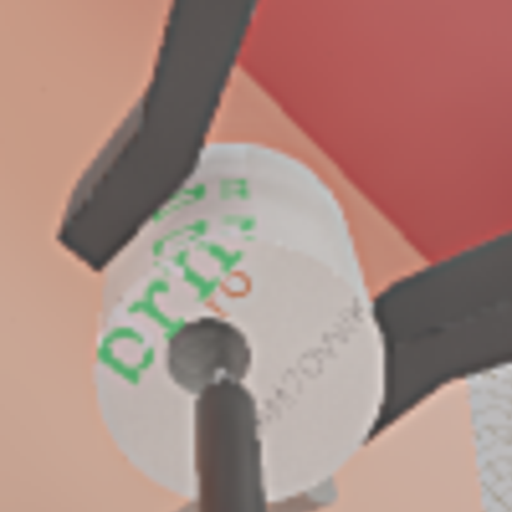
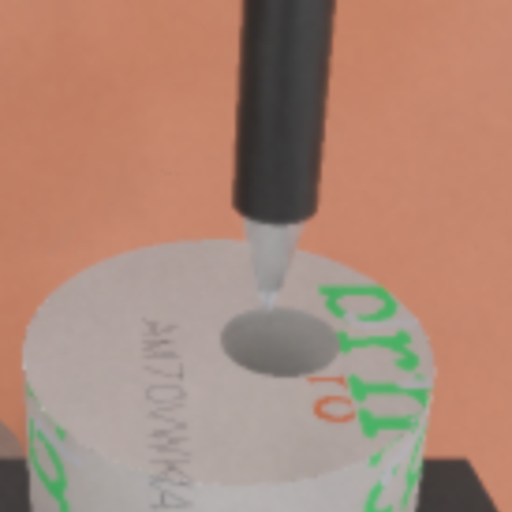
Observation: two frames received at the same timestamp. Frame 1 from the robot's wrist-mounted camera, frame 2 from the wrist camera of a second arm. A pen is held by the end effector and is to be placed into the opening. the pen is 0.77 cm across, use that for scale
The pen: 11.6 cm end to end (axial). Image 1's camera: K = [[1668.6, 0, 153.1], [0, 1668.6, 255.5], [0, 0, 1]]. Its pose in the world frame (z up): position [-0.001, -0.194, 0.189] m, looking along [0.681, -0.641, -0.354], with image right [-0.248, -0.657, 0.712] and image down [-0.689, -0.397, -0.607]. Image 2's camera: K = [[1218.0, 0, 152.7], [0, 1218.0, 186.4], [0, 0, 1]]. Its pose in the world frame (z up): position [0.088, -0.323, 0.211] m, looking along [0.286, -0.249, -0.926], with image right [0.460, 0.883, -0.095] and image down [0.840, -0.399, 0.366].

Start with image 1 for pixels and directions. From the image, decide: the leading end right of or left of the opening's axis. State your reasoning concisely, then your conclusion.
Leading end at (223, 371), opening at (208, 357)
Gap along the axis ≈ 4.2 mm
Pushed straight in, it lands at (222, 358)
Its miss has a component of 13.8 px right
Scale that way ≈ 7.51 px/mm
Offset = 13.8 / 7.51 = 1.8 mm
Final answer: Right
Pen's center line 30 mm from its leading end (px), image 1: (229, 476)
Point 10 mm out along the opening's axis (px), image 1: (209, 388)
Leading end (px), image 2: (267, 310)
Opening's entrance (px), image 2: (279, 340)
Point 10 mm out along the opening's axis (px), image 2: (285, 251)
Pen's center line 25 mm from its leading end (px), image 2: (284, 62)
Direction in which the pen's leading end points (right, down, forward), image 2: [-0.01, 0.88, 0.48]
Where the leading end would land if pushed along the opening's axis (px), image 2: (265, 347)
